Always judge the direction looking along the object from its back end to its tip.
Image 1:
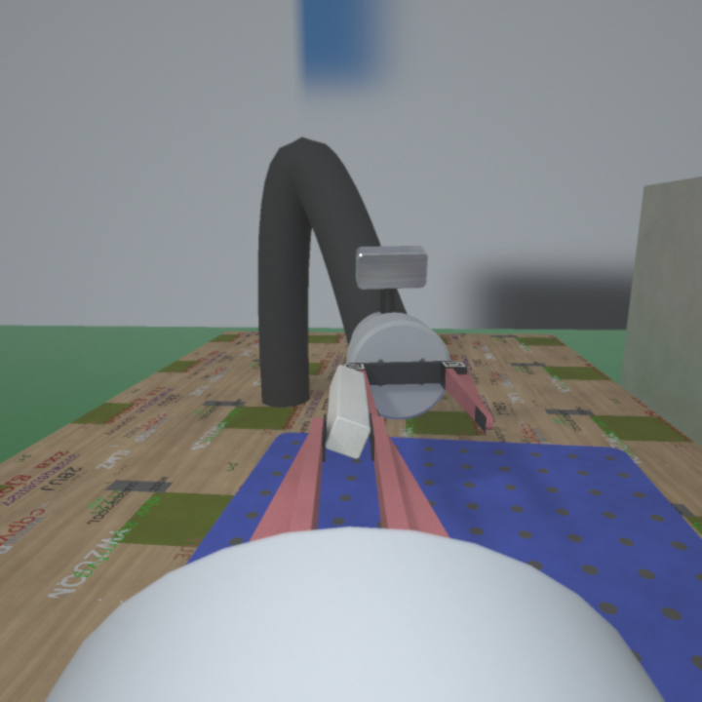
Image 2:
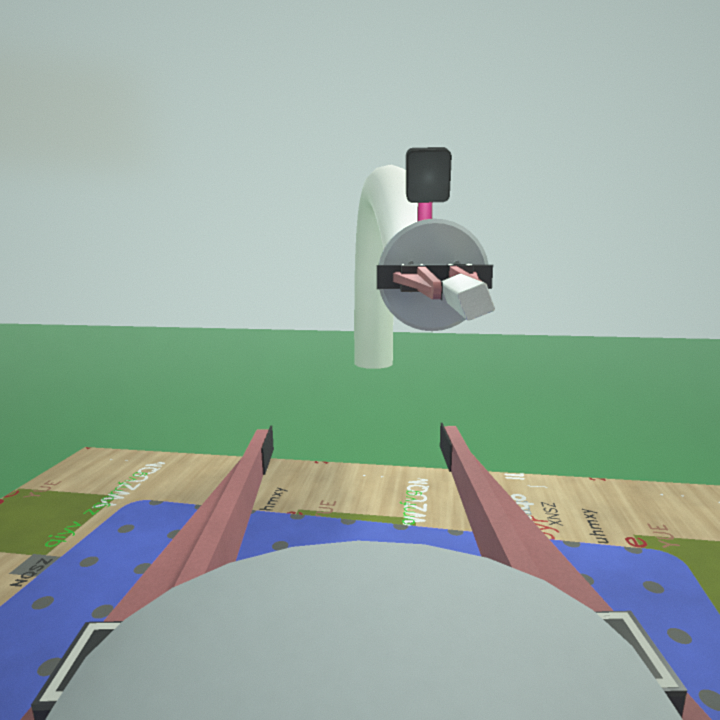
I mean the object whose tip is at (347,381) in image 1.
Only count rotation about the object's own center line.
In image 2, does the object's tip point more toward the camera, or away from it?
Toward
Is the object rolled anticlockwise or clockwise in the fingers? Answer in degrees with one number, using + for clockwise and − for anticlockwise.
+22.0
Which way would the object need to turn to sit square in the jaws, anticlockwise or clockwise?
Anticlockwise
